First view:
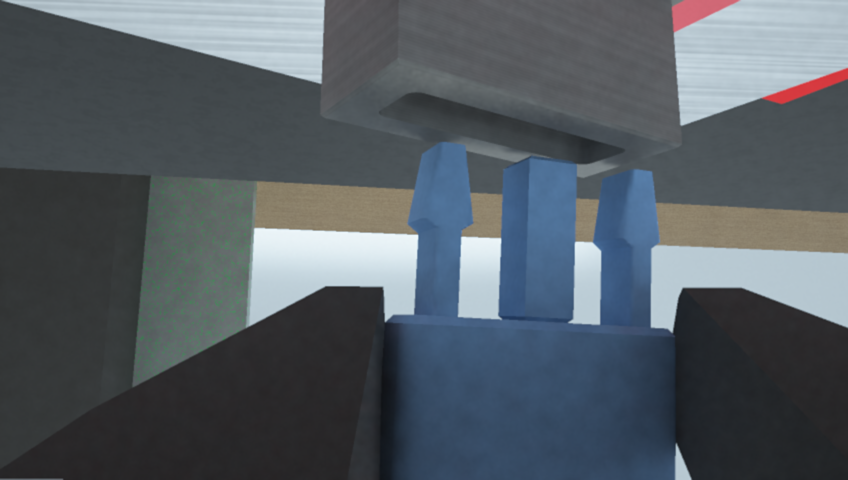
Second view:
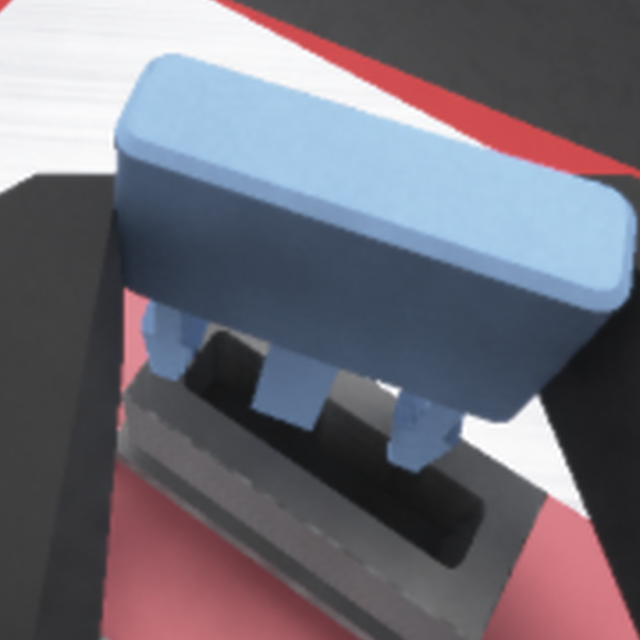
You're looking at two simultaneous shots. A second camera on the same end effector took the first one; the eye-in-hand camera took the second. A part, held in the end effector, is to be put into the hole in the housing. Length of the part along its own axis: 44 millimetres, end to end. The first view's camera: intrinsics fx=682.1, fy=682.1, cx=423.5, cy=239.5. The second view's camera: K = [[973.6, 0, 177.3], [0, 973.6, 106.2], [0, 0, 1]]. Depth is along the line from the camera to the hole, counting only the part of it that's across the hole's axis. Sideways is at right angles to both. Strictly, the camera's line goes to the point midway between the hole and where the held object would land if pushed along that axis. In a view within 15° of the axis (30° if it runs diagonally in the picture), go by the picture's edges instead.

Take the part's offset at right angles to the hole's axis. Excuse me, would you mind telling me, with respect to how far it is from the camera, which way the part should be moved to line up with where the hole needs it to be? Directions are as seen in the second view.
Nearer the camera
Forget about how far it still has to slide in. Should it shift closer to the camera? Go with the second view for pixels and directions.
Yes
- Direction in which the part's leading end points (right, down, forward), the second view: [-0.04, 0.59, 0.80]
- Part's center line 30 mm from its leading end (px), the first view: (532, 406)
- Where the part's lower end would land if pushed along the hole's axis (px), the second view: (288, 395)
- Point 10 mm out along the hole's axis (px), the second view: (342, 417)
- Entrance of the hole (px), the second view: (329, 441)
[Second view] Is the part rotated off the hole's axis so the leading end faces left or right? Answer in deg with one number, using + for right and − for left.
0
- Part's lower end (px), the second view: (290, 389)
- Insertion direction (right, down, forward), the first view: [0.00, -0.98, 0.20]
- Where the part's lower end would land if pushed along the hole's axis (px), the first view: (538, 147)
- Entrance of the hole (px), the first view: (511, 133)
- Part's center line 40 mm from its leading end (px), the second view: (362, 192)
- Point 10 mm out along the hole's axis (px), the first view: (513, 214)
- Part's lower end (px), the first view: (539, 163)
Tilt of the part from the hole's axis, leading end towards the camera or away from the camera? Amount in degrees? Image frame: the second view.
Towards, 5 degrees
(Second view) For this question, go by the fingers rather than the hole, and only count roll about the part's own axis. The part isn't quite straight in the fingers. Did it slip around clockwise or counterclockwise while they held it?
It slipped around clockwise, 20 degrees.
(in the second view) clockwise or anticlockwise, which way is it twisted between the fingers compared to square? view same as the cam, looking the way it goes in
clockwise
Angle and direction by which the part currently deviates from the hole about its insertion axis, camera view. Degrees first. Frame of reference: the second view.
14° counterclockwise
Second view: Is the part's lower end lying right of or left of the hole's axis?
Left
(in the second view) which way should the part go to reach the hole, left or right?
right
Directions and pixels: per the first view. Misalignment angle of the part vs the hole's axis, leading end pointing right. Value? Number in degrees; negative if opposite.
3
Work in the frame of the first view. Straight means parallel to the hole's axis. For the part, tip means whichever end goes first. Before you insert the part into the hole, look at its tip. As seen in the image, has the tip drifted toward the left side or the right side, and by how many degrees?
The right side, 3 degrees
